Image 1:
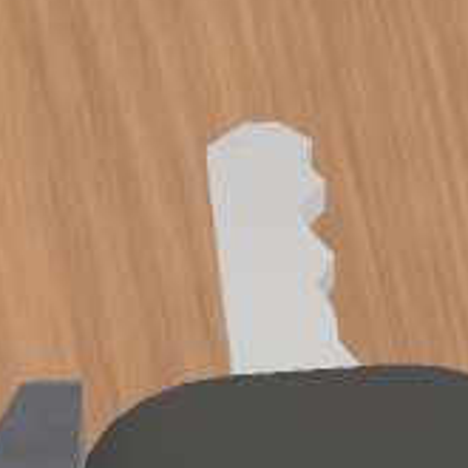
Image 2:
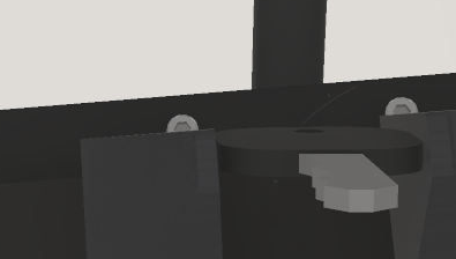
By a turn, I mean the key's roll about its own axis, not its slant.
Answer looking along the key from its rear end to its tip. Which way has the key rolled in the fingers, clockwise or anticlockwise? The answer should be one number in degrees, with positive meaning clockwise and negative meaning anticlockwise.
-4

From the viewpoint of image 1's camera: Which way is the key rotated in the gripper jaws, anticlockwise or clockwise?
Anticlockwise

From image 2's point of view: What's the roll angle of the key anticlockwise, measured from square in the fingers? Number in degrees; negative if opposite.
-4
